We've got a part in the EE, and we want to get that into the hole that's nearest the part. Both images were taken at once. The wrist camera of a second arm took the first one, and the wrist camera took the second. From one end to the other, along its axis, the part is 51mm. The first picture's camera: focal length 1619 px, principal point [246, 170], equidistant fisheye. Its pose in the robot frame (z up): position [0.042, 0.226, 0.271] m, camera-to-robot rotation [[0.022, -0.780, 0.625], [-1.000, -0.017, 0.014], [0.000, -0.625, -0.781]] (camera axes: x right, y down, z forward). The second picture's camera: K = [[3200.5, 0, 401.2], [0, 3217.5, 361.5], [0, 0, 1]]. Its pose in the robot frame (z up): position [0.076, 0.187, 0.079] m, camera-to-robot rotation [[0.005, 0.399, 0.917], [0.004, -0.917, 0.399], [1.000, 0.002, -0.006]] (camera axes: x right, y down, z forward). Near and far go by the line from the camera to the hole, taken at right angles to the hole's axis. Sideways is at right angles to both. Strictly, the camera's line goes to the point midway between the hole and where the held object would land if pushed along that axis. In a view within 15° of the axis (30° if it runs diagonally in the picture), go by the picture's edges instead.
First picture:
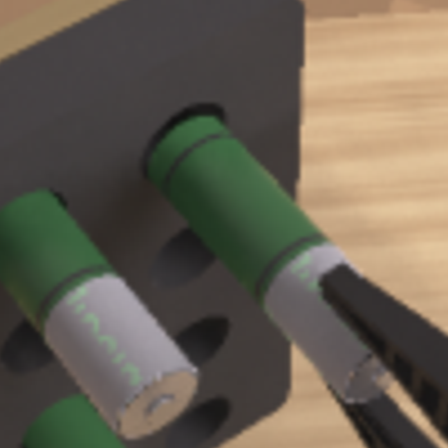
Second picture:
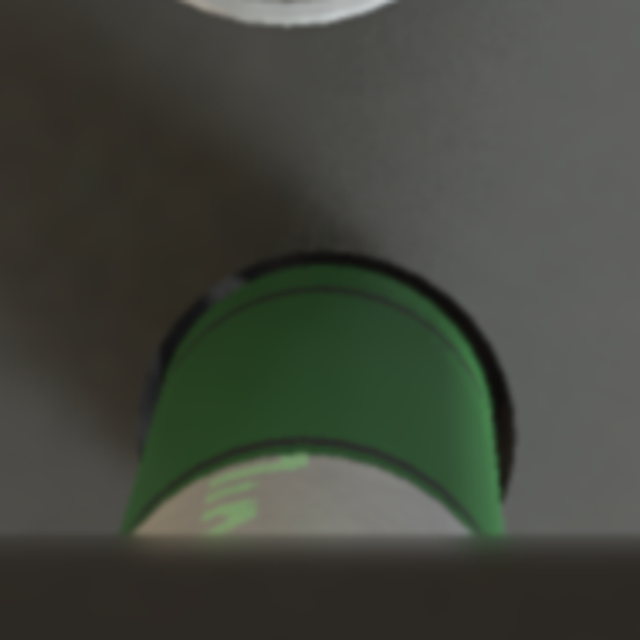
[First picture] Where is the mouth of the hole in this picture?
[184, 143]
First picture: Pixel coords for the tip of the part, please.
[184, 150]
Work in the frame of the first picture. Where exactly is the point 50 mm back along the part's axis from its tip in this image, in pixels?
[383, 370]
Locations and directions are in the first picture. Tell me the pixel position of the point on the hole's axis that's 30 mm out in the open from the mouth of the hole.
[298, 270]
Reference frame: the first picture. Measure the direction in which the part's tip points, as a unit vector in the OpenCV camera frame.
[-0.58, -0.63, 0.51]
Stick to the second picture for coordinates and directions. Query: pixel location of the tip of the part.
[324, 427]
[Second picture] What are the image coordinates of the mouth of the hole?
[326, 437]
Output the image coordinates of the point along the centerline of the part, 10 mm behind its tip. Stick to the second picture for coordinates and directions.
[319, 491]
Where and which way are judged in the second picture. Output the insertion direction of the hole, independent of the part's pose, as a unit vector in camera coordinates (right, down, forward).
[0.01, -0.23, 0.97]
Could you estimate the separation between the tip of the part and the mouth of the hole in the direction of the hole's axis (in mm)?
1.2 mm
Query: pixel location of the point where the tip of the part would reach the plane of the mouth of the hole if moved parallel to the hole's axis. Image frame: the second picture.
[325, 420]
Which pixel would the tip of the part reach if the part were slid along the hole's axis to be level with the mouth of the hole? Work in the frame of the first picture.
[180, 145]
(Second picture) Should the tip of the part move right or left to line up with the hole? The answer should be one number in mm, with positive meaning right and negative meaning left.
0.0
